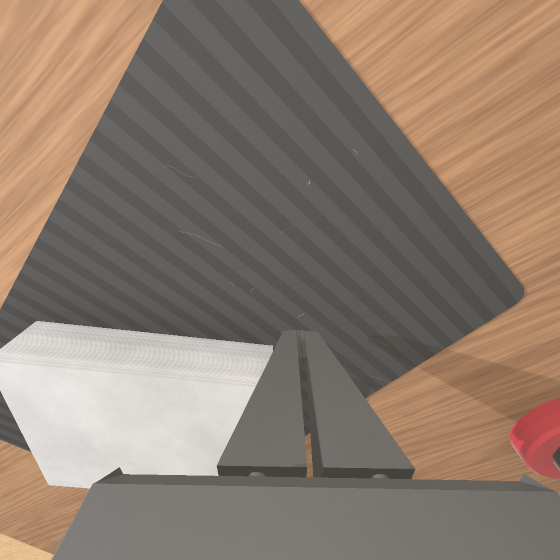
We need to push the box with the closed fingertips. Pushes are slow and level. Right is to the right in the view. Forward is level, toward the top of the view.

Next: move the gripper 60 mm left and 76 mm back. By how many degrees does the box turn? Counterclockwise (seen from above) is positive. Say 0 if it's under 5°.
-13

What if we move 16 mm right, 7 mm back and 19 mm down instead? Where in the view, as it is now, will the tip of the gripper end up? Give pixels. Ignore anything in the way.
[322, 323]

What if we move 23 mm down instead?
[298, 311]

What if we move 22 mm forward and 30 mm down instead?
[299, 277]

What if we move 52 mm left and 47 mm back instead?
[221, 386]
